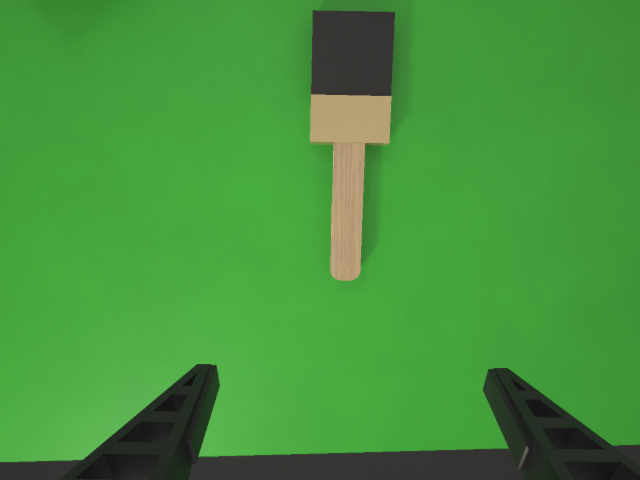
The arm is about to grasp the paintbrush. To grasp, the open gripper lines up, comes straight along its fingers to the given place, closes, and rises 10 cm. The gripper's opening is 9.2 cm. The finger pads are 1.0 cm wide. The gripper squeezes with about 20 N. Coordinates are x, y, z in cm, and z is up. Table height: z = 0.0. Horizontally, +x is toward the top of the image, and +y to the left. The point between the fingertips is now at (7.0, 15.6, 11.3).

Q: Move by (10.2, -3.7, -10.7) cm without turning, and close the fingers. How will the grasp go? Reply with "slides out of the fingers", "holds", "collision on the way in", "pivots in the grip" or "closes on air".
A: collision on the way in

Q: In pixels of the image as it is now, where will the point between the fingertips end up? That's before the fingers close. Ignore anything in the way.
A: (403, 125)

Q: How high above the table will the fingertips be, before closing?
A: 0.6 cm

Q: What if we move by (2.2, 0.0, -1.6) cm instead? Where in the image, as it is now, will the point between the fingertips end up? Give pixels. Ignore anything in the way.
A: (349, 301)

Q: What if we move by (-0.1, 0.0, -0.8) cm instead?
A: (349, 367)

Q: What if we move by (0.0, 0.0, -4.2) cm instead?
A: (344, 332)

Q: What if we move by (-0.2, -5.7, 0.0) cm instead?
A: (516, 384)

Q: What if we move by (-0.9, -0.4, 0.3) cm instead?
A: (363, 406)
